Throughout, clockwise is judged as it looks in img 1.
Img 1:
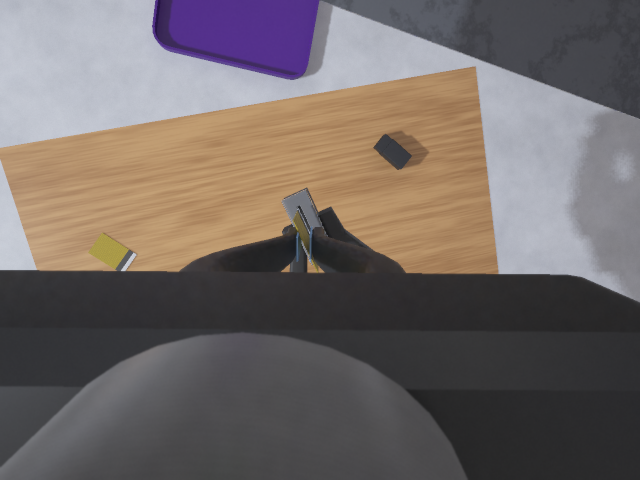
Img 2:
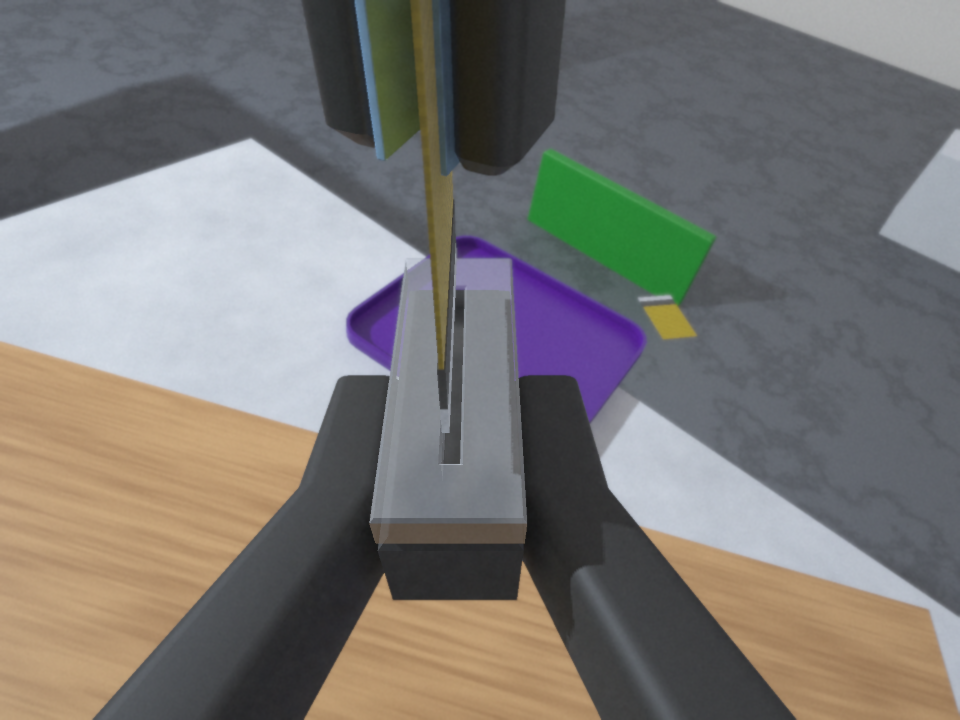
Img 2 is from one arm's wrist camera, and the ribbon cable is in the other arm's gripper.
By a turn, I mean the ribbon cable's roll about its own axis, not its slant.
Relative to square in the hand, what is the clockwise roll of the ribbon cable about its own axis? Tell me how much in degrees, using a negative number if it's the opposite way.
-25
